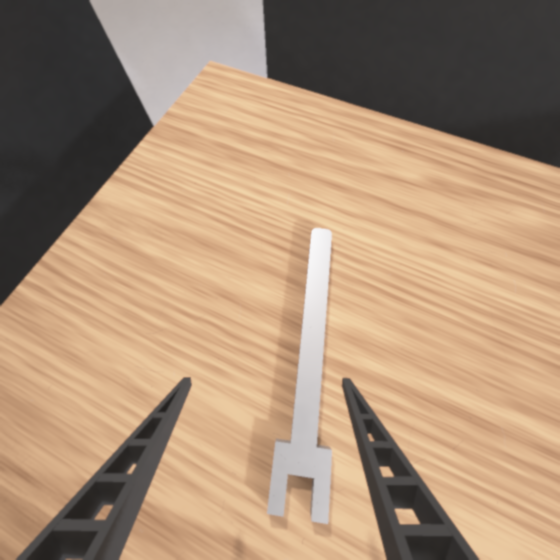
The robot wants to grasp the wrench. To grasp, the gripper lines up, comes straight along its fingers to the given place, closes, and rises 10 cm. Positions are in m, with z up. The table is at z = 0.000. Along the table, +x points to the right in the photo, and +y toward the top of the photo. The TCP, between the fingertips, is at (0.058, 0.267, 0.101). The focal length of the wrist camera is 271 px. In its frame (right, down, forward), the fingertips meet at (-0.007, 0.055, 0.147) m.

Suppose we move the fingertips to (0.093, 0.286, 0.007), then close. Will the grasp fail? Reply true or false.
false

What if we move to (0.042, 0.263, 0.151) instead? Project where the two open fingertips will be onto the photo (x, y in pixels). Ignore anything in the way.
(103, 393) and (325, 394)

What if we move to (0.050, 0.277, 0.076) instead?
(193, 363) and (320, 364)
